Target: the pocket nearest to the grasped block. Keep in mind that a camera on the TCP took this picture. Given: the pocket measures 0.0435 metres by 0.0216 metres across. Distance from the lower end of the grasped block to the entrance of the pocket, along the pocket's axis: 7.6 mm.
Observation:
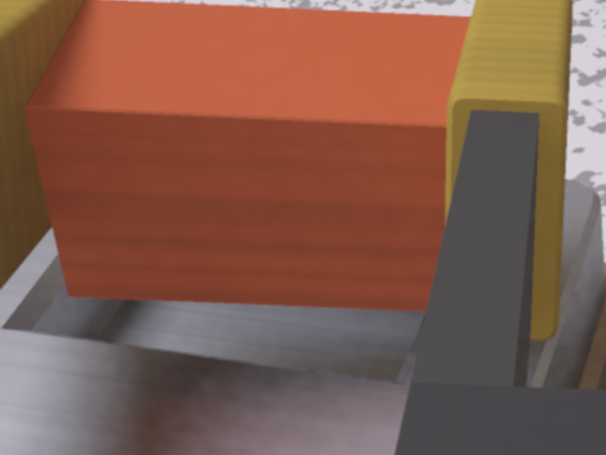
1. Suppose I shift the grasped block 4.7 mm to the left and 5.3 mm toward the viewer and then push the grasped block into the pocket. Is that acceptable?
Not yet. That move goes the wrong way. Swing the grasped block's back end 5° to the left and 2° away from the viewer, pivoting on its bottom. Turn it 12° clockwise, as seen from its back end. Move the grasped block 4.7 mm to the left and 5.3 mm away from the viewer. Then push it straight in.
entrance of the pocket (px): [245, 275]
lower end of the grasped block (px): [282, 244]
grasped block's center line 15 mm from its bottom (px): [270, 138]
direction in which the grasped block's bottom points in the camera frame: [-0.05, 0.81, 0.59]
